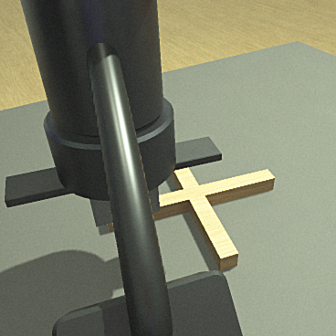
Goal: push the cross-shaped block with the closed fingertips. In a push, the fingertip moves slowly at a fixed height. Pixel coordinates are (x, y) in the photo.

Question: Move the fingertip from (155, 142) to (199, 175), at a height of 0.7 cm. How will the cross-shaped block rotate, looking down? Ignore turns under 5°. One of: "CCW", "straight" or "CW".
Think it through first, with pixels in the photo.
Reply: In the photo, it goes mostly right.
The center of mass is at (194, 198).
The push's line passes above the center of mass.
Pushing right, above the center of mass, turns it clockwise.
Answer: CW
